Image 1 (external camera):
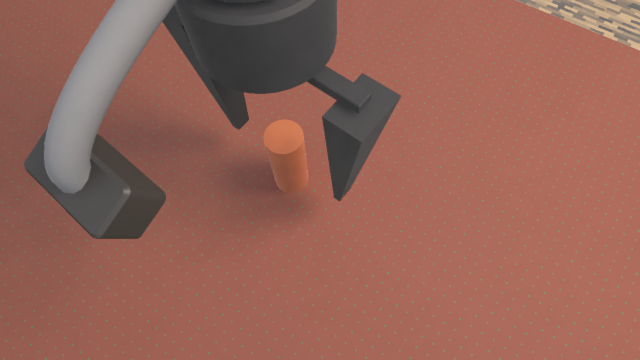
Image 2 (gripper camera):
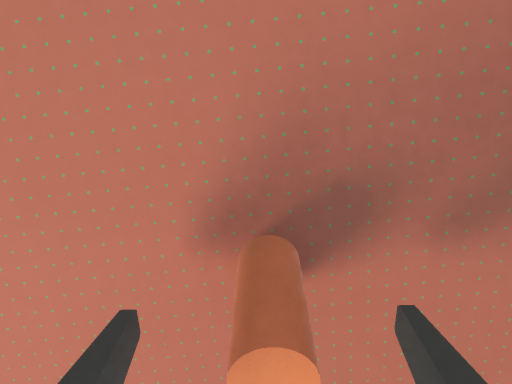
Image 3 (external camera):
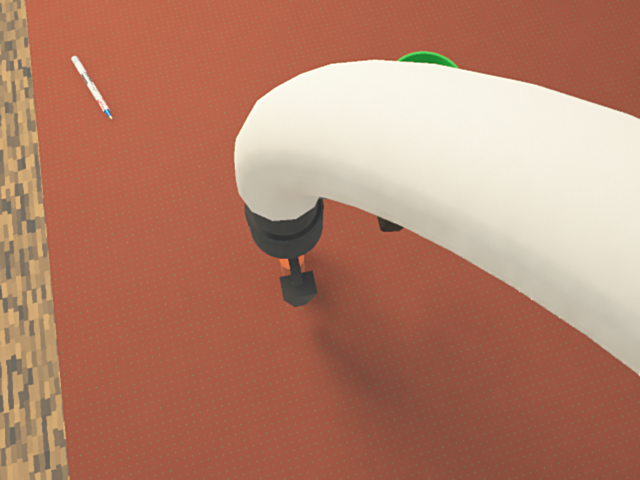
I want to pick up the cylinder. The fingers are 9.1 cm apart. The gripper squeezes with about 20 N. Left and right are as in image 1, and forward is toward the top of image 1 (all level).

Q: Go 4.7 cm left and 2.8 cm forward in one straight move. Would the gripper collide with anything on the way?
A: Yes
